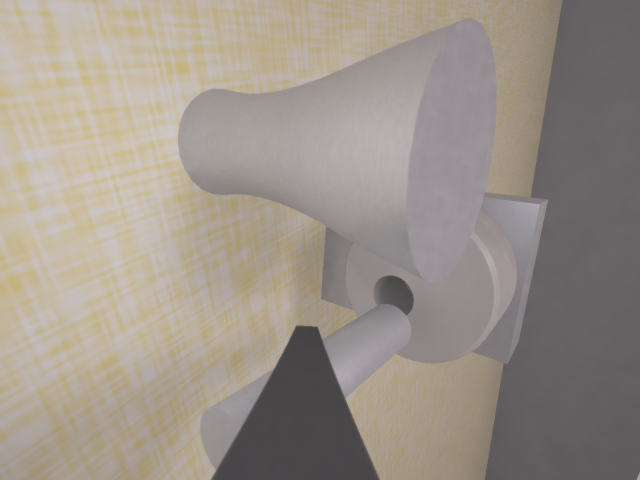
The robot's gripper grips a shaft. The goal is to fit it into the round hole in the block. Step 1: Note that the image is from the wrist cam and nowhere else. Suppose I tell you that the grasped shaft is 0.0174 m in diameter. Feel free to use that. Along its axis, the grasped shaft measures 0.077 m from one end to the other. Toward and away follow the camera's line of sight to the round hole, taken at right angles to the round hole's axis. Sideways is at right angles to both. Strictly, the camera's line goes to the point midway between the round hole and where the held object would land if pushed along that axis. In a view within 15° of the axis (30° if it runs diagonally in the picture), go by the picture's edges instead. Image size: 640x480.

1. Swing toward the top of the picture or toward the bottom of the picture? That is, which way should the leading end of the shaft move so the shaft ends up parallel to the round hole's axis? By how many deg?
0°
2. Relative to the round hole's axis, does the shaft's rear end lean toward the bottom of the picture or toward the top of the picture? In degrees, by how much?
0°
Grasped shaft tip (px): [389, 326]
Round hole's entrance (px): [392, 297]
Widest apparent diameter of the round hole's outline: 45 px
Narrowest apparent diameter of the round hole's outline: 38 px
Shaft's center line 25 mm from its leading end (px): [353, 352]
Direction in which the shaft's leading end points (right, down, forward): [0.60, -0.16, 0.79]
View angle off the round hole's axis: 31°
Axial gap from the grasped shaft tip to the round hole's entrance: 13 mm
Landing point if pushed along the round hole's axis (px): [403, 315]
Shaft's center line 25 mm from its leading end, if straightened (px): [353, 352]
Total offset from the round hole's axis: 8 mm
